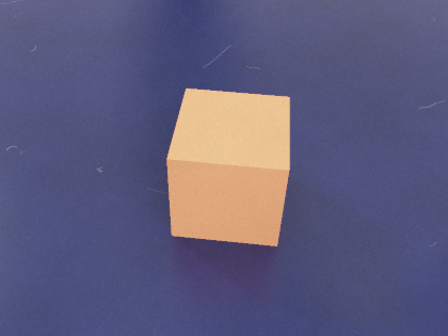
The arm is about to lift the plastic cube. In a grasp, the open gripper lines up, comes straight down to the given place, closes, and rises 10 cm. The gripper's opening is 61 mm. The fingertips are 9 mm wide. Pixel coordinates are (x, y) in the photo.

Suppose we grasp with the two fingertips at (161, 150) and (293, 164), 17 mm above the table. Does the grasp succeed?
Yes
